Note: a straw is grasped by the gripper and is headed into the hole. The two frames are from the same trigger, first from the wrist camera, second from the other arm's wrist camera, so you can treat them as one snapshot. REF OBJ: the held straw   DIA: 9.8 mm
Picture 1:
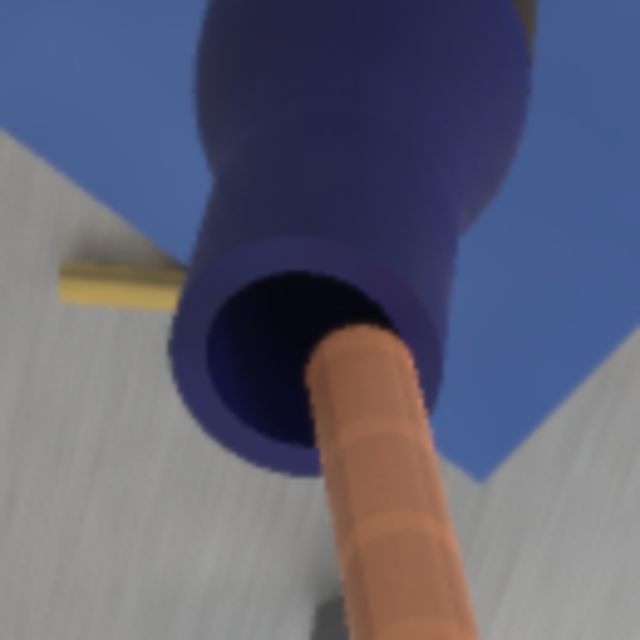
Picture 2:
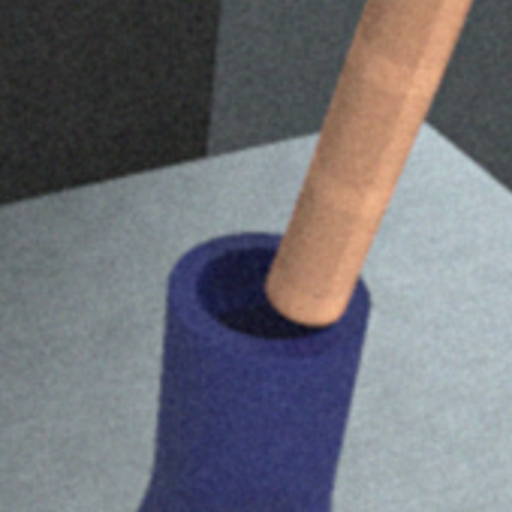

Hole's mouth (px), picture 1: (306, 361)
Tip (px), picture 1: (361, 374)
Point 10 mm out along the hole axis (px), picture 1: (294, 415)
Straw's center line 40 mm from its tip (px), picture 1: (407, 602)
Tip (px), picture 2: (306, 294)
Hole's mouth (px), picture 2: (269, 291)
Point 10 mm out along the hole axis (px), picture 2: (279, 225)
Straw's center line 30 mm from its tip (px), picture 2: (383, 94)
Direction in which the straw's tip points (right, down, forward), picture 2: [-0.22, 0.72, 0.65]
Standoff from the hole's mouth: 2.7 mm
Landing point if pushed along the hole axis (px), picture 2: (303, 312)
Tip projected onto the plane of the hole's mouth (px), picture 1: (363, 360)
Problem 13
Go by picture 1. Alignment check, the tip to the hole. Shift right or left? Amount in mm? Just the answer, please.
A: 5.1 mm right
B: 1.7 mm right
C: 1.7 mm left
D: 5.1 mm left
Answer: D
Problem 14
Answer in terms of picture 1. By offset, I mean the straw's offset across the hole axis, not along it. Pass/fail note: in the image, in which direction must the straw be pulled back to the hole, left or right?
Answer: Left
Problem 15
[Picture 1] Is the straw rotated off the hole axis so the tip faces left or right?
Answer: Left
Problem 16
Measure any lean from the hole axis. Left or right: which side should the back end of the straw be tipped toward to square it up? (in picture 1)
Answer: Left
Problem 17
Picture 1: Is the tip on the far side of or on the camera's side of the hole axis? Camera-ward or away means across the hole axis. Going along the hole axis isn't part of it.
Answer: Camera's side
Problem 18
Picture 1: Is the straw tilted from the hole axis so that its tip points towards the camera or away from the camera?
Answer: Away
